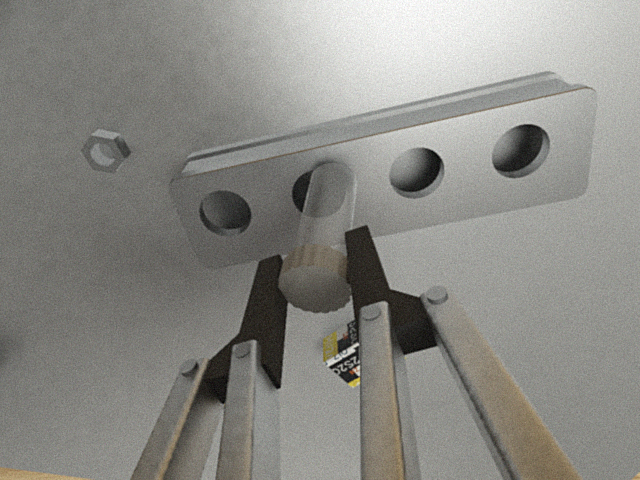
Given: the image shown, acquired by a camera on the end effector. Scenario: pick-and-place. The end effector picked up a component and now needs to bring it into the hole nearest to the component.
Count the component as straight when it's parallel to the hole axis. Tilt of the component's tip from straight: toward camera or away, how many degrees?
Toward, 12°
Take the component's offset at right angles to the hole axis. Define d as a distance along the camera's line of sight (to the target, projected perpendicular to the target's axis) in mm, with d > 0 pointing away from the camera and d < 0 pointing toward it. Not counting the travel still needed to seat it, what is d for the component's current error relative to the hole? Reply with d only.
-6.9
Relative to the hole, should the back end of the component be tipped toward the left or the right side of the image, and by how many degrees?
Toward the right side, 9 degrees
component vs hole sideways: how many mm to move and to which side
6.3 mm, left
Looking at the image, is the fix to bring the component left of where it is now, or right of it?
The fix is to bring it left.
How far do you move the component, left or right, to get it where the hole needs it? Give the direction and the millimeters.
6.3 mm left
